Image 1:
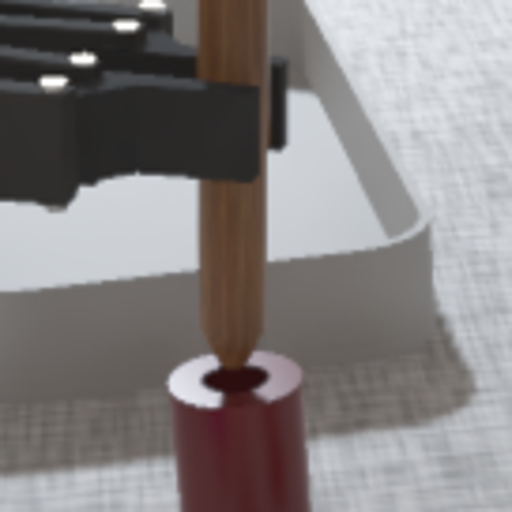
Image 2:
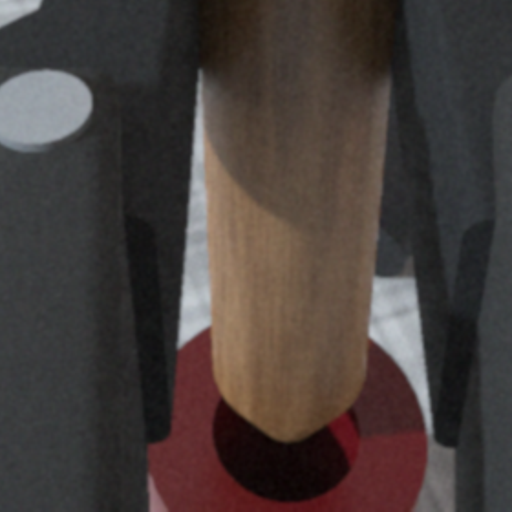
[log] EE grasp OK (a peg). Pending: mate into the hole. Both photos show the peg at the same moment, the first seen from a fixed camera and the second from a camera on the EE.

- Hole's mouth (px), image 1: [235, 378]
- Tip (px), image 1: [233, 362]
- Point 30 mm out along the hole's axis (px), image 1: [224, 236]
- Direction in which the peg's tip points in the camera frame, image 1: [-0.01, 0.95, 0.31]
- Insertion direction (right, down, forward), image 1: [0.06, 0.94, 0.33]
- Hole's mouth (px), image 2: [286, 430]
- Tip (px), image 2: [288, 413]
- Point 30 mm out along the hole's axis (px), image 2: [307, 232]
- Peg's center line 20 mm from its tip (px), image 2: [291, 271]
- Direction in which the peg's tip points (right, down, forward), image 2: [0.01, 0.79, 0.61]
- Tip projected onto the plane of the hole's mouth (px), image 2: [286, 432]
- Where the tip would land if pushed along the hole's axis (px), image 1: [234, 378]
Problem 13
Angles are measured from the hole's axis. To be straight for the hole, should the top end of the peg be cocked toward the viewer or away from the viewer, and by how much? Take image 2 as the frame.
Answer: Toward the viewer, 3°
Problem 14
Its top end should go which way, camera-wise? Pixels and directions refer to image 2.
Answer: Toward the camera.
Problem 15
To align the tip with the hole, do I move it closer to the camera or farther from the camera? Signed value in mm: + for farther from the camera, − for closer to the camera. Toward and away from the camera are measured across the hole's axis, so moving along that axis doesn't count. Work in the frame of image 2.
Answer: 0.2
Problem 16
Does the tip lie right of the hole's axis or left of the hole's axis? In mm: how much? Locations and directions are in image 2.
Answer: 0.0 mm
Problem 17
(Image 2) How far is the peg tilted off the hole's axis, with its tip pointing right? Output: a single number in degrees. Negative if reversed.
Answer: 3
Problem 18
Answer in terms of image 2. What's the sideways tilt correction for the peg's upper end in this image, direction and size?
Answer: Right, 3°
